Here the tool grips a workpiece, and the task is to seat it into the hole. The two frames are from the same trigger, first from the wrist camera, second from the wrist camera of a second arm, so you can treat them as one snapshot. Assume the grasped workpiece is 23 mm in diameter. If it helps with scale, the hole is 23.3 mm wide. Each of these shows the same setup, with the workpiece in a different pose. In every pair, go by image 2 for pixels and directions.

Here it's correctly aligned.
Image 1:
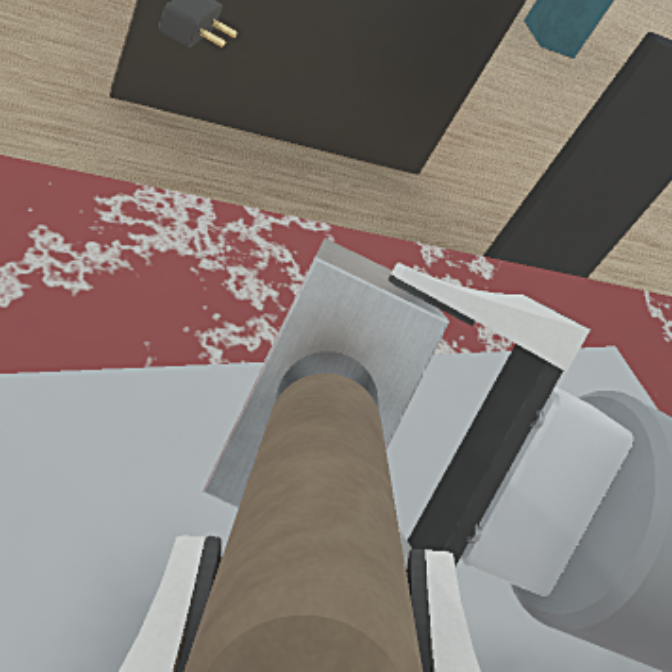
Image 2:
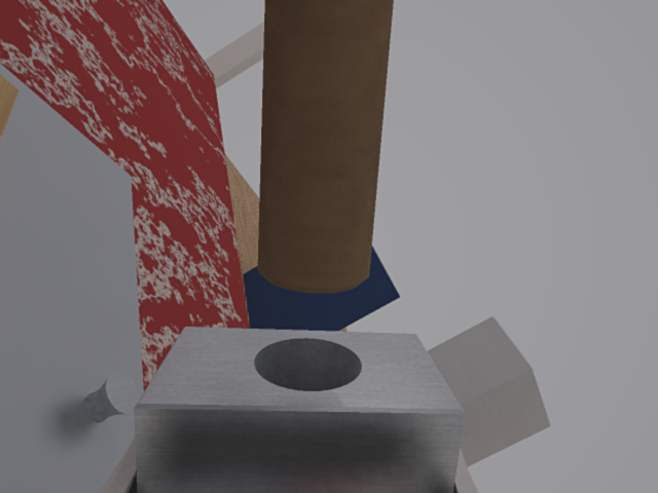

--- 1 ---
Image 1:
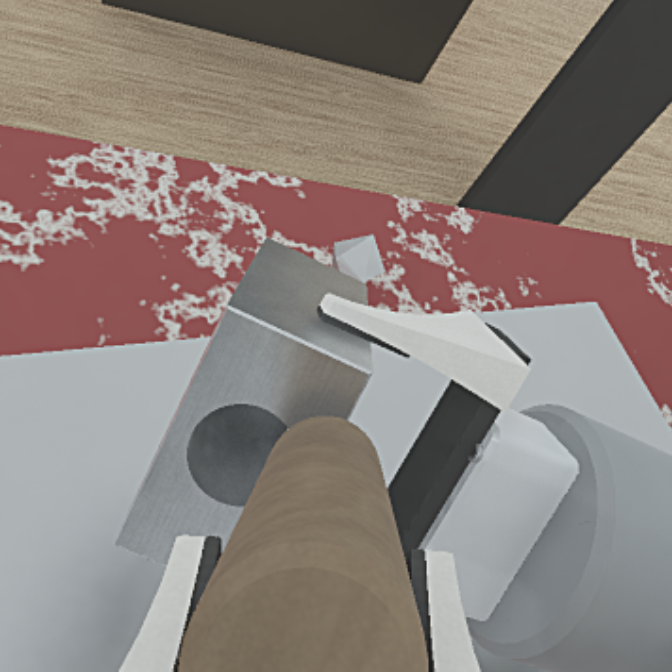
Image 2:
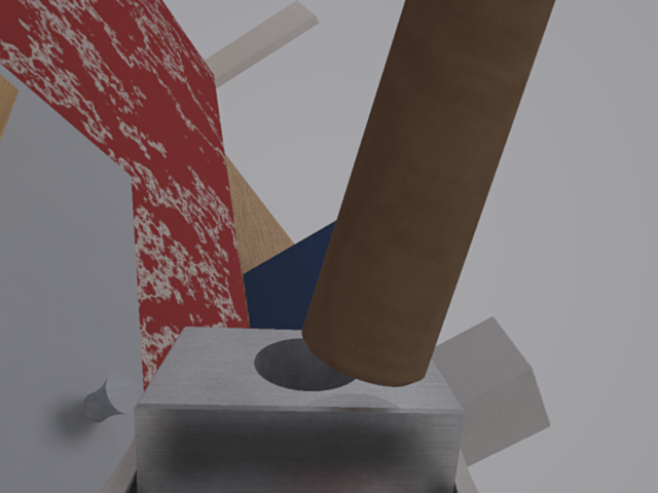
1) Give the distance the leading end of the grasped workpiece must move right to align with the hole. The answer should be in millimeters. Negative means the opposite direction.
-10
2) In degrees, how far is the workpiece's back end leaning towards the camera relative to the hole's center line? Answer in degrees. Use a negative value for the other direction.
-8
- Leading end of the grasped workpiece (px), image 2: (360, 359)
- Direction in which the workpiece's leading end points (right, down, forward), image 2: [-0.30, 0.95, 0.10]

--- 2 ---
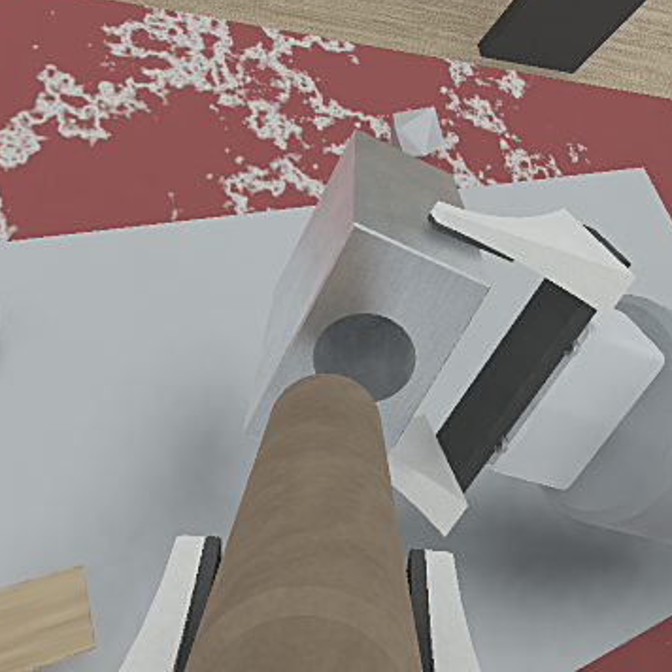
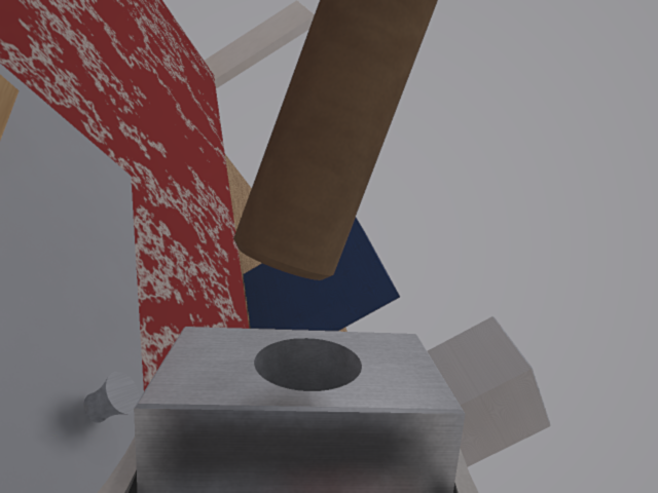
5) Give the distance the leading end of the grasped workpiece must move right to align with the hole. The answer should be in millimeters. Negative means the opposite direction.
7
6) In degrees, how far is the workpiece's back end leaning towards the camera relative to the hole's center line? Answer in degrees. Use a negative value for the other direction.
-8
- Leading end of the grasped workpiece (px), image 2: (281, 263)
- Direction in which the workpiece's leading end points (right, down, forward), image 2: [-0.35, 0.93, 0.07]

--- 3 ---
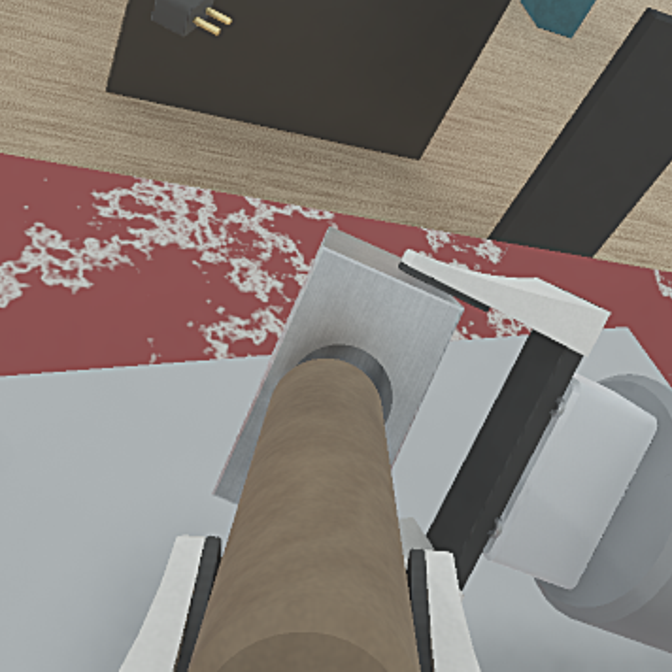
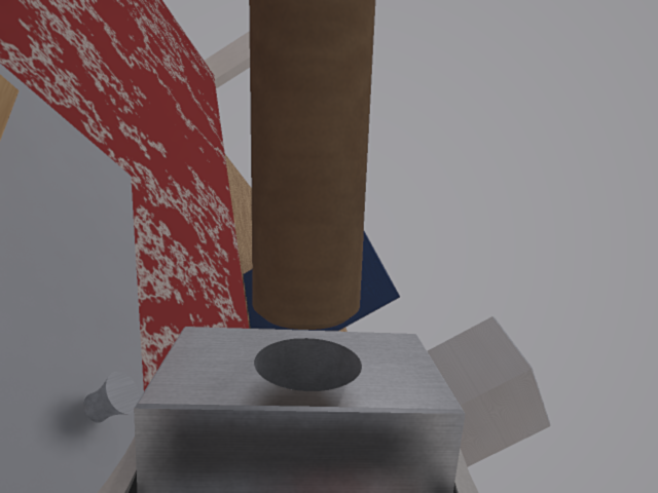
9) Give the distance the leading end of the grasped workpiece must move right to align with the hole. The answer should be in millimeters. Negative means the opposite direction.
1
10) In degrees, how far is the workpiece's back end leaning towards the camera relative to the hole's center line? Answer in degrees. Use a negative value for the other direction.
1
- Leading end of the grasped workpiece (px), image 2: (306, 310)
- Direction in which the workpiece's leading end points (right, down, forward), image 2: [-0.03, 0.97, 0.24]
